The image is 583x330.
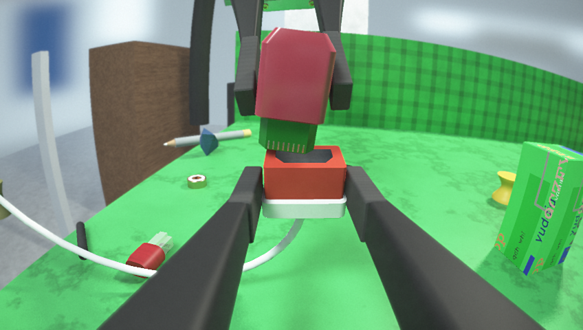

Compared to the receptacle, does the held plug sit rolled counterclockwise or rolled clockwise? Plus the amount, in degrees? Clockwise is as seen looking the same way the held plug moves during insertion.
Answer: 2.4° clockwise
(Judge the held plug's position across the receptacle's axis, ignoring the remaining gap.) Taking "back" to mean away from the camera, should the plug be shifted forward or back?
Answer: forward
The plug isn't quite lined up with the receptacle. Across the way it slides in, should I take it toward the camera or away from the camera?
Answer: toward
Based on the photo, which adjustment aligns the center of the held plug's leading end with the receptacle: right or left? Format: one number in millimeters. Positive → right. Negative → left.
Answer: 7.6
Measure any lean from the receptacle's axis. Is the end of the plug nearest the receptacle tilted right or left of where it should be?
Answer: left
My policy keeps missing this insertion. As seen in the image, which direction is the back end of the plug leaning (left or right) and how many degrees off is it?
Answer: Right, 7.2 degrees
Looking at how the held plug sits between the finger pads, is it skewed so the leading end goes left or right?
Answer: Left
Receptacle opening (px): [304, 155]
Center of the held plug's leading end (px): [286, 145]
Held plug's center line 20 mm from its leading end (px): [292, 99]
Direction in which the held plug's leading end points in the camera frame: [-0.13, 0.88, 0.45]
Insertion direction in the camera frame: [0.00, 0.89, 0.45]
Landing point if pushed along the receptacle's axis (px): [286, 152]
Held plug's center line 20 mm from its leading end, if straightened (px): [285, 99]
